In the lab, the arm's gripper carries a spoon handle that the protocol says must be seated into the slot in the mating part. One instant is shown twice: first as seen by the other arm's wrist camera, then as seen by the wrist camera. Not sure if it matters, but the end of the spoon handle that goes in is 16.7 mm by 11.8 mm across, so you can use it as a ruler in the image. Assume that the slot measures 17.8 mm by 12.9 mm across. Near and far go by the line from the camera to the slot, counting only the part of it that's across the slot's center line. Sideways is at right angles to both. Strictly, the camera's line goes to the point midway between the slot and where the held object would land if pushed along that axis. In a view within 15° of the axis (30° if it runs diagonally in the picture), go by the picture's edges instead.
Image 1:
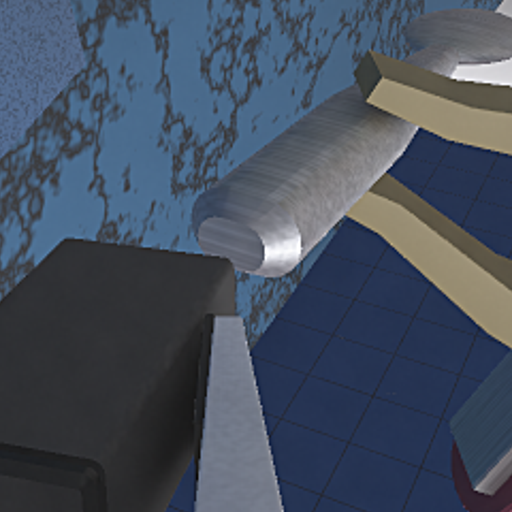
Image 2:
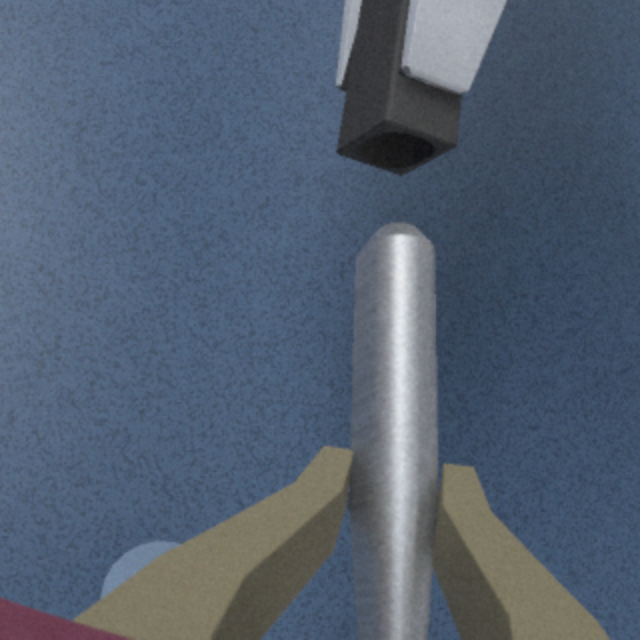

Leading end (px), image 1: (230, 244)
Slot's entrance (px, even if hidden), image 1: (149, 307)
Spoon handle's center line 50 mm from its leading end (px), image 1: (365, 125)
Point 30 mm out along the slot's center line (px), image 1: (224, 205)
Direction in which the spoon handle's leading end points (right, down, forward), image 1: [-0.44, 0.33, -0.83]
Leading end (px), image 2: (395, 235)
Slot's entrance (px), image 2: (394, 151)
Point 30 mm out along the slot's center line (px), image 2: (374, 302)
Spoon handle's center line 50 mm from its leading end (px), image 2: (393, 515)
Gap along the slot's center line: 18.1 mm
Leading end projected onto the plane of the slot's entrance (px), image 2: (406, 143)
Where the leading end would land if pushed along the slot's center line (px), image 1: (185, 312)

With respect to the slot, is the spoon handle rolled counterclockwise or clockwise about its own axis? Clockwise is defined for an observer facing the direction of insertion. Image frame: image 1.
Counterclockwise

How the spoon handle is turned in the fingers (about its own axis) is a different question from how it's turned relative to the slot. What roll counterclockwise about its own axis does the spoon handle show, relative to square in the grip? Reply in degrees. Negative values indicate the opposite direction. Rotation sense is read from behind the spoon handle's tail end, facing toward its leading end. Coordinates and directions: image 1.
-24

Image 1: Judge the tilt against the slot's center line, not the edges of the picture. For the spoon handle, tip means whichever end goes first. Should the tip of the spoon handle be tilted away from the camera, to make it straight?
No

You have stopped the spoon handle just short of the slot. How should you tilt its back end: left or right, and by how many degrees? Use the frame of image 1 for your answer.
Left, 9°

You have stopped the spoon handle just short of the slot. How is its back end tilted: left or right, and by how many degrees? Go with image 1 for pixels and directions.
Right, 9°

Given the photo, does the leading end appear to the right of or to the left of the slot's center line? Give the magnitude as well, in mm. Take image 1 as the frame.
Right, 3.8 mm

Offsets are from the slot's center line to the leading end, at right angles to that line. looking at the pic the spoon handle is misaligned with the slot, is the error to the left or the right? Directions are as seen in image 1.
to the right
